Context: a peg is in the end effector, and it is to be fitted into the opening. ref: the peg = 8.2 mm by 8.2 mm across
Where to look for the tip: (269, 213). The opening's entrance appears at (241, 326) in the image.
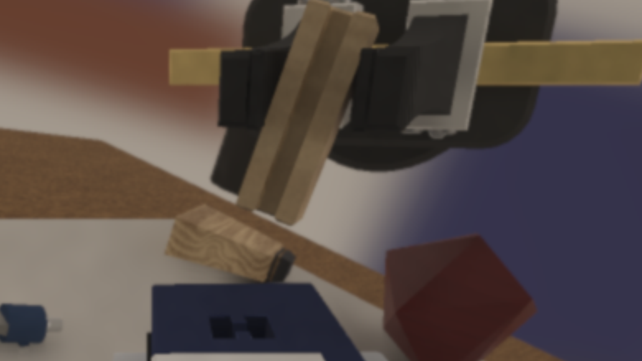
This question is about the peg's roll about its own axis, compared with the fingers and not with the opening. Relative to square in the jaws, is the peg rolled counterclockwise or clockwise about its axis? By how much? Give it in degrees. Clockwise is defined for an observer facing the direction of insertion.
Counterclockwise, 1°
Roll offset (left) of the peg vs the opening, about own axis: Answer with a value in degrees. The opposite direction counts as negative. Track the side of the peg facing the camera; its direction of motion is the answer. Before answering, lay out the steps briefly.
Across its tip, its midline runs from (241, 203) to (297, 224)
Matched to the opening, that would run from (240, 205) to (296, 222)
So it's rolled about 21° left
So: 21
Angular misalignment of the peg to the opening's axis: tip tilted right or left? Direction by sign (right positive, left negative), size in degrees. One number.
-17
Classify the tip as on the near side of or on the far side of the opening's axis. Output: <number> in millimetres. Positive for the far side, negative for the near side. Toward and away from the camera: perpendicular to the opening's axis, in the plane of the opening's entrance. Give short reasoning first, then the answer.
Tip at (269, 213), opening at (241, 326)
Gap along the axis ≈ 15.8 mm
Pushed straight in, it lands at (261, 321)
Its miss has a component of 5.8 px to the far side
Scale that way ≈ 2.51 px/mm
Offset = 5.8 / 2.51 = 2.3 mm
So: 2.3
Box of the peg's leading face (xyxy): [234, 201, 301, 226]
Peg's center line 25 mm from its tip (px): (345, 13)
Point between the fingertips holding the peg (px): (307, 90)
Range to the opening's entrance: 9.7 cm
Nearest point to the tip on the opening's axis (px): (247, 217)
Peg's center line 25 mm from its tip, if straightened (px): (284, 4)
